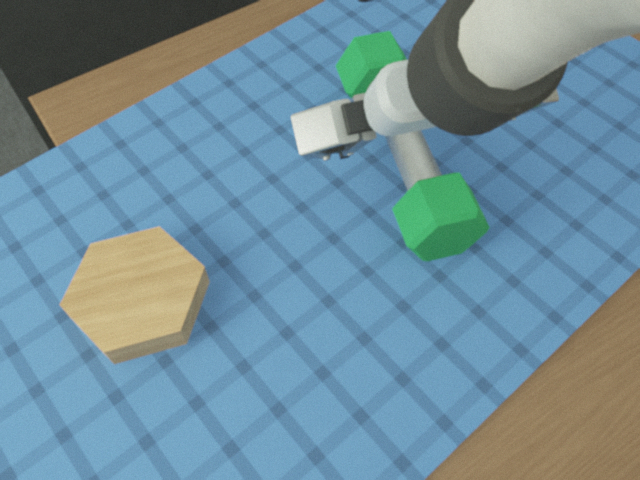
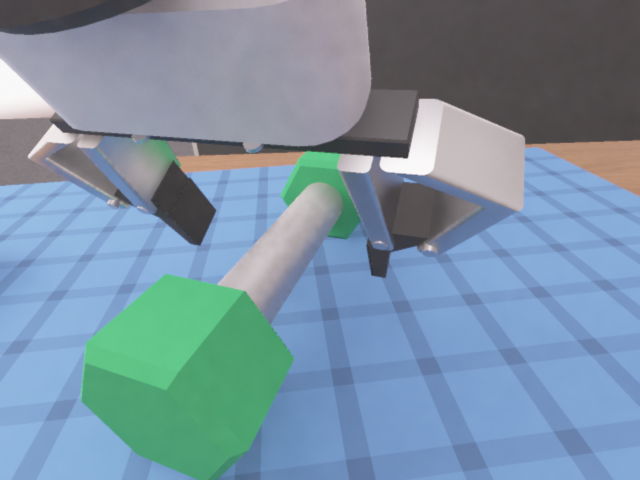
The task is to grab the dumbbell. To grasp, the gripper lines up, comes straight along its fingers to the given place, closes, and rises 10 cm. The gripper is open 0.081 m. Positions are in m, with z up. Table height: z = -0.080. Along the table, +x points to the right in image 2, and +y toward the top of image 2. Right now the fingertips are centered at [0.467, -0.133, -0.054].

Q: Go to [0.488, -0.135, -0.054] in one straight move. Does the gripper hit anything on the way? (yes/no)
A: no
